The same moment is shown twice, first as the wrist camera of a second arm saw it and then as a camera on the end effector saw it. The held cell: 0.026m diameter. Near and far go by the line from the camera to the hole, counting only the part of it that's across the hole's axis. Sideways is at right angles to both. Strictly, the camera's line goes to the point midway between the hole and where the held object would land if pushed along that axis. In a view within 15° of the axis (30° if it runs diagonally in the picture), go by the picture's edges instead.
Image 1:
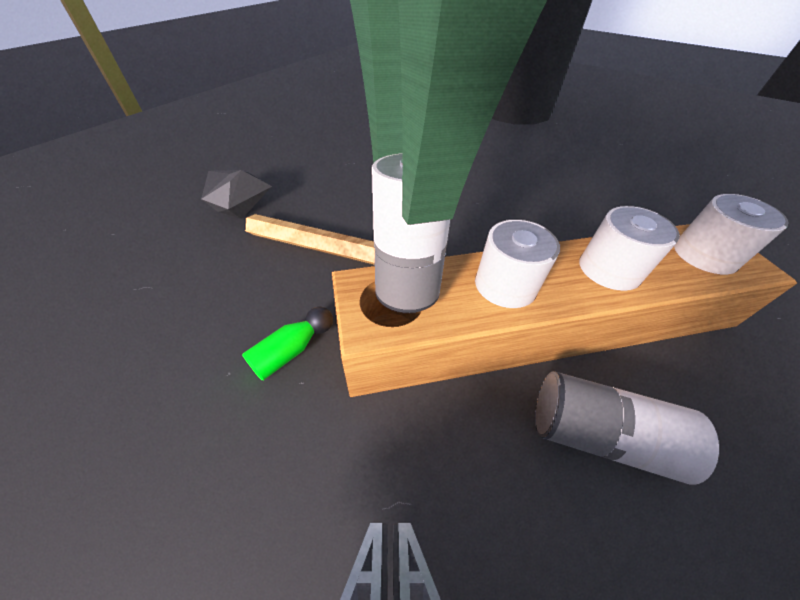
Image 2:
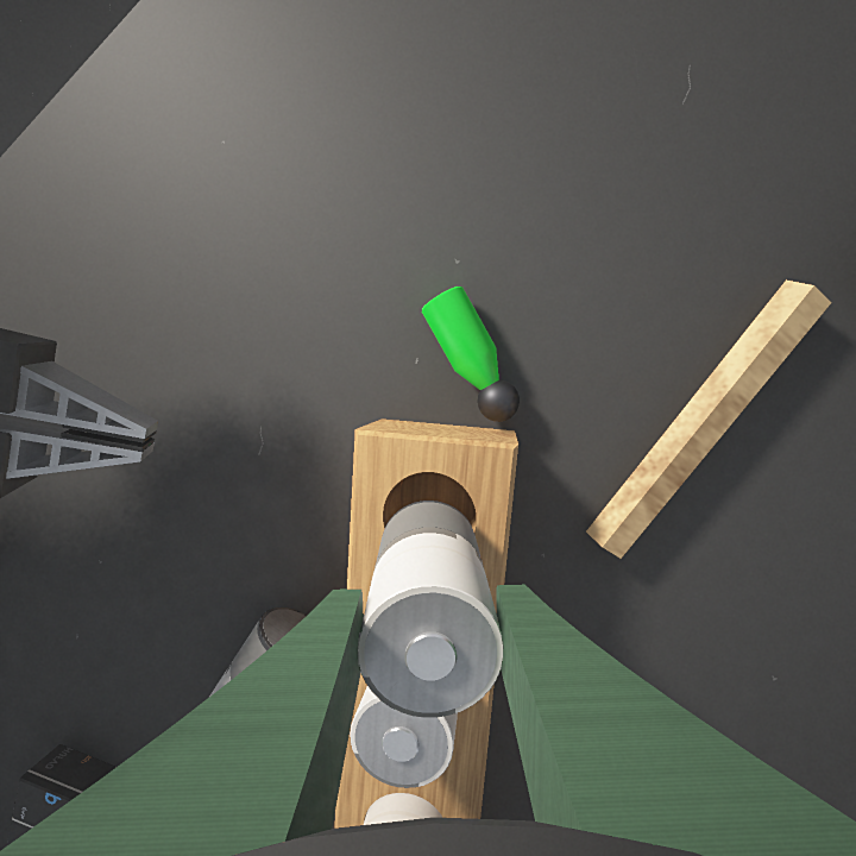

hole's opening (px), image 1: (391, 300)
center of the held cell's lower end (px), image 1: (407, 291)
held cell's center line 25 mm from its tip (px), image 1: (410, 237)
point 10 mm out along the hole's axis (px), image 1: (392, 284)
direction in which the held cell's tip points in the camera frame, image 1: [-0.01, 0.75, 0.66]
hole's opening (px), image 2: (429, 518)
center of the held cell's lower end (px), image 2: (428, 545)
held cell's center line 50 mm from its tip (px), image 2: (430, 654)
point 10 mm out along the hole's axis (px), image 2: (423, 529)
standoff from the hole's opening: 3.5 mm
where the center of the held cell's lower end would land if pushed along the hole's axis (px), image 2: (430, 541)
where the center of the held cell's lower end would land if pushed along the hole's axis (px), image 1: (407, 296)
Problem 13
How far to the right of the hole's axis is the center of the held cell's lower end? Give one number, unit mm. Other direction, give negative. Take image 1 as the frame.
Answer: 6.2
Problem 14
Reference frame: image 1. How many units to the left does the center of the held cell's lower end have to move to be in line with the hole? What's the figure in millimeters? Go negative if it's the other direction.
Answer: 6.2
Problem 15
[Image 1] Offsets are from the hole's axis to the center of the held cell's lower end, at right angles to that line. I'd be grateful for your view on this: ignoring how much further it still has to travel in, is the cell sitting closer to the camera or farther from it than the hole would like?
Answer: farther
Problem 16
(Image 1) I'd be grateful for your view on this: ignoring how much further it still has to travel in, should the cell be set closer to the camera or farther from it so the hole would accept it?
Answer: closer
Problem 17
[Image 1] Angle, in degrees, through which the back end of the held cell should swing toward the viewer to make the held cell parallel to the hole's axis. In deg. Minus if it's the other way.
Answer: 9
